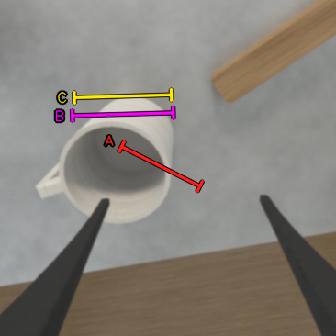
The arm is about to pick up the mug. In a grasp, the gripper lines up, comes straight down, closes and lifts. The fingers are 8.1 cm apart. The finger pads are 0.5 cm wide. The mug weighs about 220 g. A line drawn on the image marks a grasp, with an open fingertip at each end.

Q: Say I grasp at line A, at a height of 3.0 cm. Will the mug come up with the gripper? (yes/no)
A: yes
